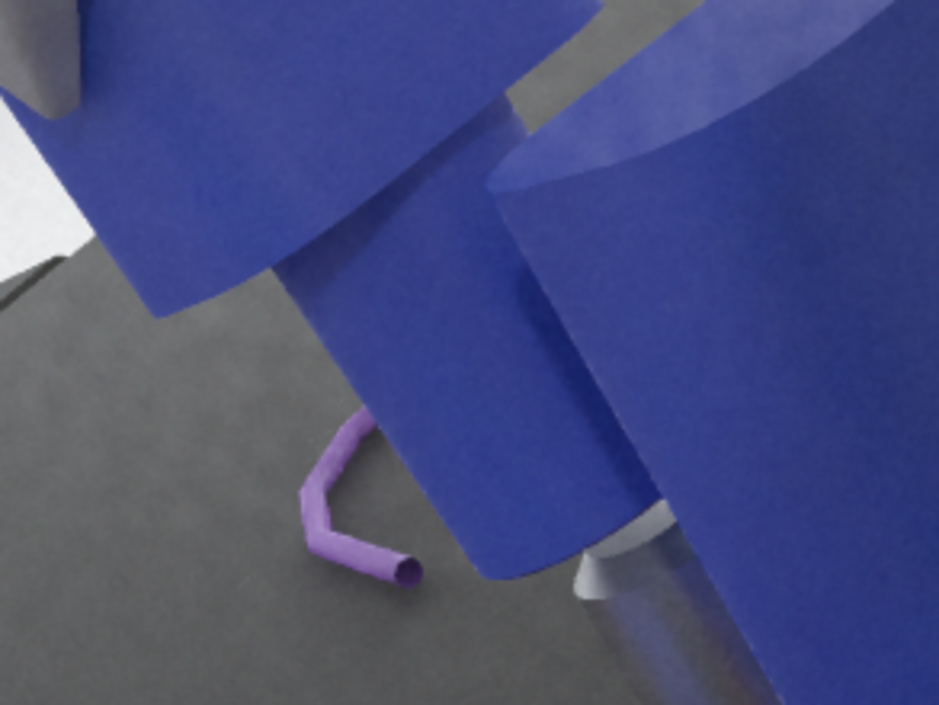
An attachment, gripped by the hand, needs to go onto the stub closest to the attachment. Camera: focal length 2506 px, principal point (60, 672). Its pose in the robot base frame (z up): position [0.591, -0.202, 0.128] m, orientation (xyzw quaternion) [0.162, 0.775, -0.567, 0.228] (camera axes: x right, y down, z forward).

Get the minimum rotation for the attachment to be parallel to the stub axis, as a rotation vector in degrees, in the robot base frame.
[-3, -3, 0]
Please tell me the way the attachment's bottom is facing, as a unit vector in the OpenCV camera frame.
[0.58, 0.79, 0.19]
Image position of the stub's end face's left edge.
(586, 553)
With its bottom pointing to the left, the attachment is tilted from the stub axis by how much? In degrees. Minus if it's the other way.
-3
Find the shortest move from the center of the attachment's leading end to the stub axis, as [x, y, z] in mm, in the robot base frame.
[-1.3, -0.6, 0.0]
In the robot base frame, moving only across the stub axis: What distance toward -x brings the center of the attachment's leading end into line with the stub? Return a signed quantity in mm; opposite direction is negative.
1
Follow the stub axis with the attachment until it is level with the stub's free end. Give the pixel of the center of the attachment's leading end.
(620, 538)
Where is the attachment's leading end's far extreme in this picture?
(582, 470)
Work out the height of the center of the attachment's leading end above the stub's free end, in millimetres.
3 mm
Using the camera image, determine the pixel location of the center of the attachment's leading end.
(598, 500)
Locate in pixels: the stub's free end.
(637, 524)
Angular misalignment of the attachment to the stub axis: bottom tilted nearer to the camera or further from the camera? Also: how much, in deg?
Nearer, 3 deg
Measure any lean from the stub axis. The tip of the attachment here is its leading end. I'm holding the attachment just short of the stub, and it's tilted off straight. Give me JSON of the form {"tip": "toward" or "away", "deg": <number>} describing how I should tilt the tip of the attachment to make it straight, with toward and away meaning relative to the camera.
{"tip": "away", "deg": 3}
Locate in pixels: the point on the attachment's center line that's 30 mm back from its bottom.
(317, 78)
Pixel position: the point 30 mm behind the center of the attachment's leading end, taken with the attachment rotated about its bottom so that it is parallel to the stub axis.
(342, 64)
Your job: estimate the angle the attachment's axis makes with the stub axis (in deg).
4 deg
